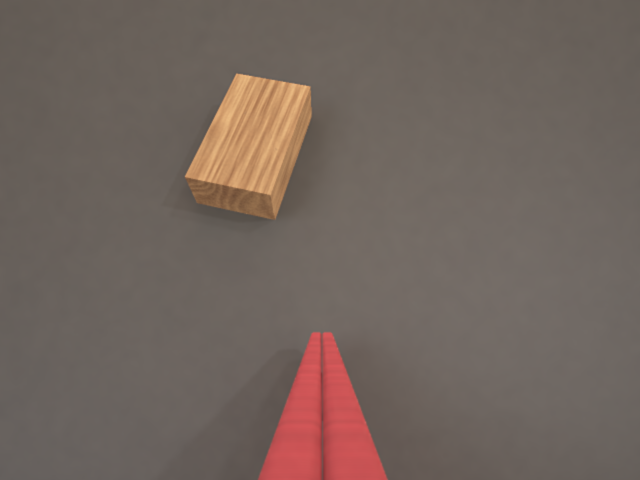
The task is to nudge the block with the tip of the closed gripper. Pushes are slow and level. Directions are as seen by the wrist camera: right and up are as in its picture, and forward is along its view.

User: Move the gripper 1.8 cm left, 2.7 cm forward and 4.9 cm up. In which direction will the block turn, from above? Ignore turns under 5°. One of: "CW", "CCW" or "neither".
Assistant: neither
